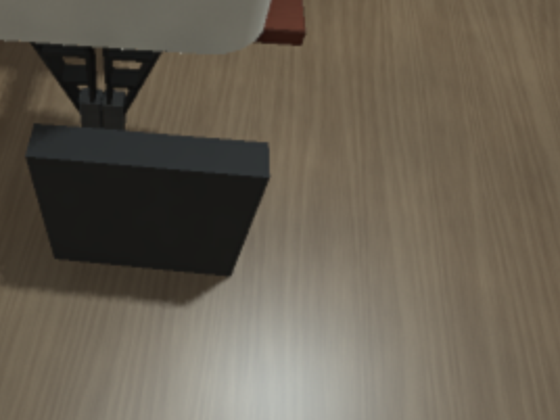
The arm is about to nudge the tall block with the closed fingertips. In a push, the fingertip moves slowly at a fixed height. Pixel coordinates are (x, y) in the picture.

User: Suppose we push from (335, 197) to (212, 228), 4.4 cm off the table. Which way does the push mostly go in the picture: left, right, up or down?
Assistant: left

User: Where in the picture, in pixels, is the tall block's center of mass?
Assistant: (144, 209)

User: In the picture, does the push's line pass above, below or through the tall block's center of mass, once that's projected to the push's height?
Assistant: Below it

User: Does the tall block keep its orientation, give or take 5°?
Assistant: No
